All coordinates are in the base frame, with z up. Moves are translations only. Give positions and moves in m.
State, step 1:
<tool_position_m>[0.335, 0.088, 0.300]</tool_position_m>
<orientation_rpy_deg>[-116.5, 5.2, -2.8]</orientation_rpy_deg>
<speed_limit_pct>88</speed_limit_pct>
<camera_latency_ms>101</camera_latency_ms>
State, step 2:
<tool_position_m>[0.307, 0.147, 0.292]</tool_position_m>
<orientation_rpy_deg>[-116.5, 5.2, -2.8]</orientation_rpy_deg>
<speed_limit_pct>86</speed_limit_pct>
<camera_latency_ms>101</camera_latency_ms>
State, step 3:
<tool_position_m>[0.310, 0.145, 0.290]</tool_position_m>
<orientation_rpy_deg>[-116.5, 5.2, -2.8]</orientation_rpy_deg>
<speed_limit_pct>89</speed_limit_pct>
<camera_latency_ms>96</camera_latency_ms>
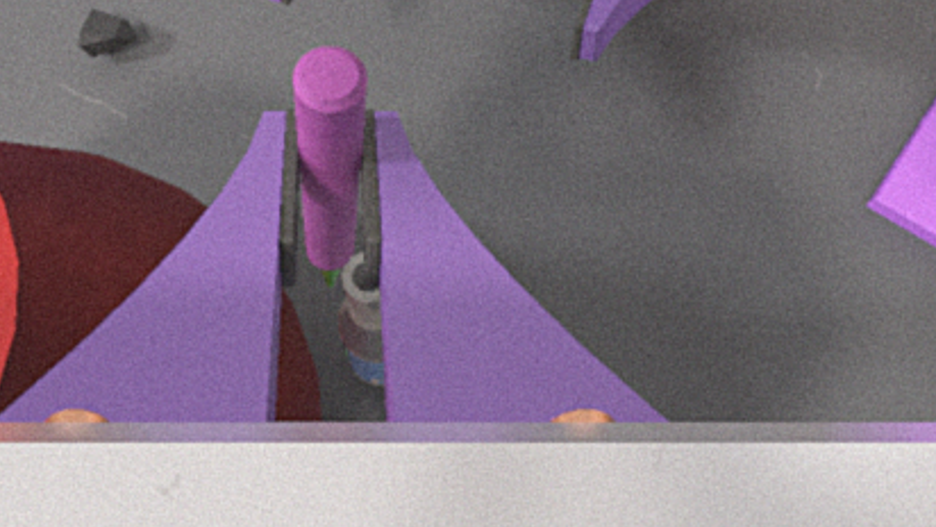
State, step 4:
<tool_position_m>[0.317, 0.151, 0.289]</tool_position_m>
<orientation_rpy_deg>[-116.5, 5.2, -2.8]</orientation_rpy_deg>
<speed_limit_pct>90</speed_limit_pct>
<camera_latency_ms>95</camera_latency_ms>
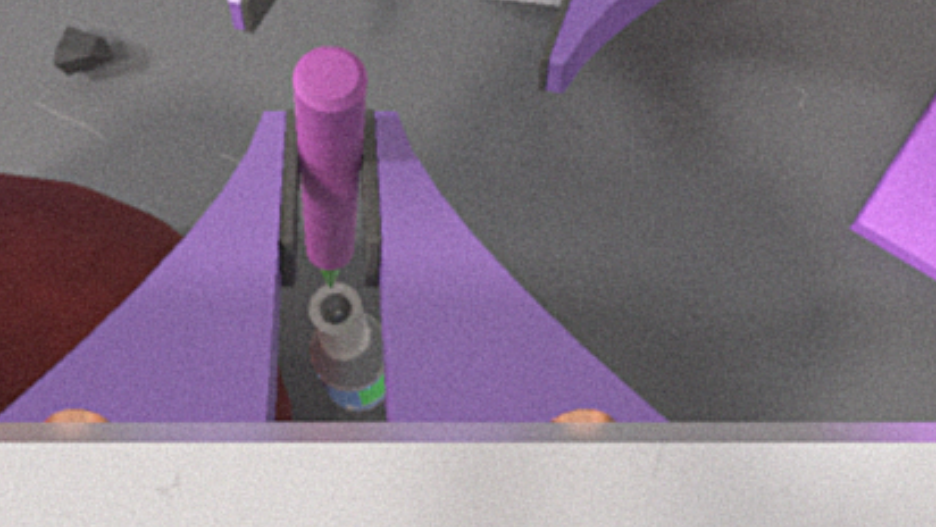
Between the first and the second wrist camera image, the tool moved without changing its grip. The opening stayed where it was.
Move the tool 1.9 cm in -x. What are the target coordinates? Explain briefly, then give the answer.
Now at [0.317, 0.151, 0.289]
Move by [-0.019, 0.000, 0.000]
x: 0.317 - 0.019 = 0.298
y: 0.151 + 0.000 = 0.151
z: 0.289 + 0.000 = 0.289
=> [0.298, 0.151, 0.289]
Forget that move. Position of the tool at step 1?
[0.335, 0.088, 0.300]
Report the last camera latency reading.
95 ms
